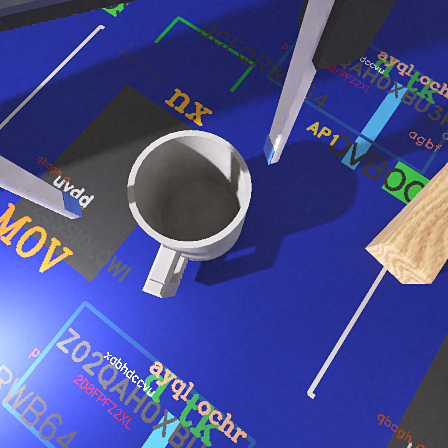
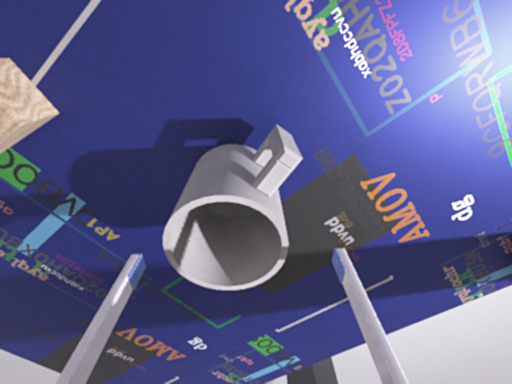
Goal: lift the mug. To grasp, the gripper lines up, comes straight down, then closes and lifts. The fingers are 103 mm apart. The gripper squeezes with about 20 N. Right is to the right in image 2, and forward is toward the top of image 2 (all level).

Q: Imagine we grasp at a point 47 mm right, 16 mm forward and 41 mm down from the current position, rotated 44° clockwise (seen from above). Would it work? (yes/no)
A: yes
